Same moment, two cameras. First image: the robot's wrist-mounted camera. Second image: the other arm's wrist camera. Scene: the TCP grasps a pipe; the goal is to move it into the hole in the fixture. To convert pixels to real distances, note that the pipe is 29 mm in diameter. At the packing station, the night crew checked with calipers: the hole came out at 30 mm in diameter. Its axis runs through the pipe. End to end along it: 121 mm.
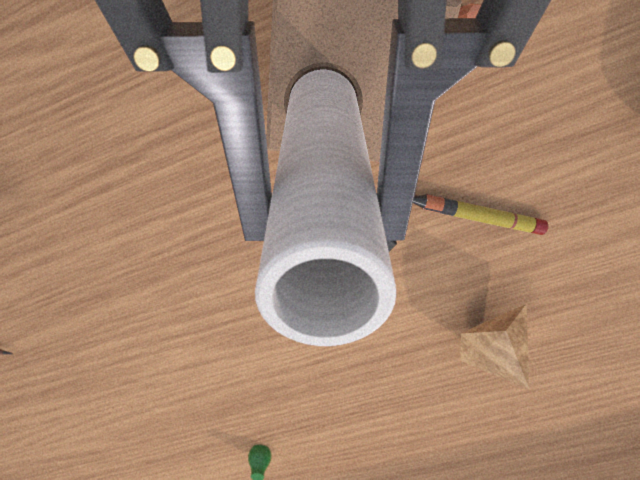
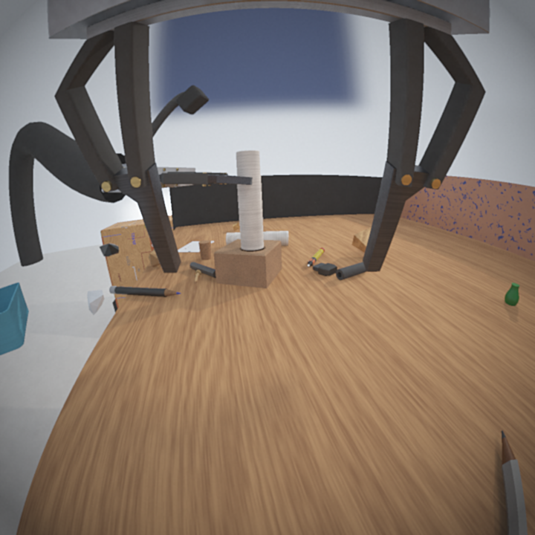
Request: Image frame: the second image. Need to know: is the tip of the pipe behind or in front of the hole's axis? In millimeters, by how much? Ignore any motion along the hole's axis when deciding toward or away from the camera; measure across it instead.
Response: in front, 0.2 mm
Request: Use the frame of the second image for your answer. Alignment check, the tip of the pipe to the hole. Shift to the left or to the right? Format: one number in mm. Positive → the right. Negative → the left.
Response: 0.1
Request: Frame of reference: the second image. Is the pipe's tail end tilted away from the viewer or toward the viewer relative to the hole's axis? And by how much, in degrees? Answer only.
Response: 0°
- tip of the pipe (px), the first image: (322, 104)
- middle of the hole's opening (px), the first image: (323, 103)
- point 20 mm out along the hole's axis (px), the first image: (323, 120)
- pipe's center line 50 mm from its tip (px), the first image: (323, 153)
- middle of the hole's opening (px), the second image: (252, 248)
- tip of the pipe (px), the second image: (252, 247)
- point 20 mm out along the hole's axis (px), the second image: (251, 233)
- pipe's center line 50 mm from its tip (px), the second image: (250, 208)
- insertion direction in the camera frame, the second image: [0.04, 0.94, 0.33]
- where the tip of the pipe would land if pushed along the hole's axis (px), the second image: (252, 248)
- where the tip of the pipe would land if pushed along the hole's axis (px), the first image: (322, 103)
